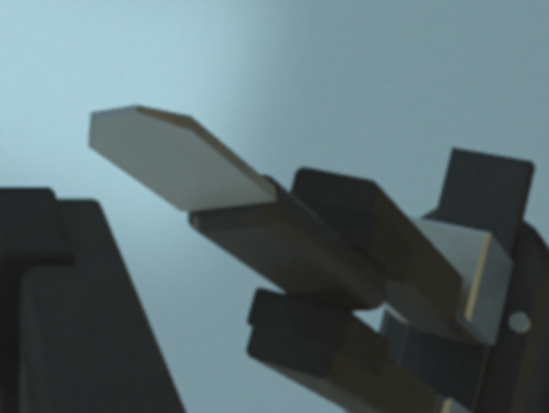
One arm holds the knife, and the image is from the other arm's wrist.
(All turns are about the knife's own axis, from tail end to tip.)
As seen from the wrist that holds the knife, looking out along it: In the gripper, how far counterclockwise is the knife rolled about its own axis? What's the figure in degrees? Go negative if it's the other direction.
-18
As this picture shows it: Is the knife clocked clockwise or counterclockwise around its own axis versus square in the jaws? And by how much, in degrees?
Counterclockwise, 18 degrees
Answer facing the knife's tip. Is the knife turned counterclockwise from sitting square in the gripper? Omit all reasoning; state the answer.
Yes
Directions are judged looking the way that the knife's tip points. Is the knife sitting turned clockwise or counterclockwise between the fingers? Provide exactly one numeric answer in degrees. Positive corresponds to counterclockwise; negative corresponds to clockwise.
-18
